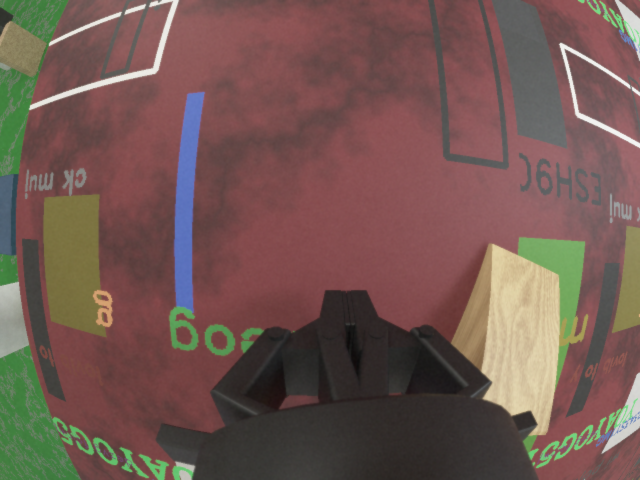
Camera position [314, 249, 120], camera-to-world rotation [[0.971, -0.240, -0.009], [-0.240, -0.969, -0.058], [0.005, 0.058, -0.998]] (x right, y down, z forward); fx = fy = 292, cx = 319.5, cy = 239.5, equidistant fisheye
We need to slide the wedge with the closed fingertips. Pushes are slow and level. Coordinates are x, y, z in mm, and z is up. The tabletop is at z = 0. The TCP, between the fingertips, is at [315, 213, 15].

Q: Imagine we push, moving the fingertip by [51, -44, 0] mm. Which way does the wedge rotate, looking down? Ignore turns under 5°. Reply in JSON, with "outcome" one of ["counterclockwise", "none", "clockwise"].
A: {"outcome": "counterclockwise"}

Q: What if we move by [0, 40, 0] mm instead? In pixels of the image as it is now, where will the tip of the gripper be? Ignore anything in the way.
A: [318, 211]

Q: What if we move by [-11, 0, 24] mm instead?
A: [313, 348]

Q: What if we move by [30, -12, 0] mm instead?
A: [424, 322]
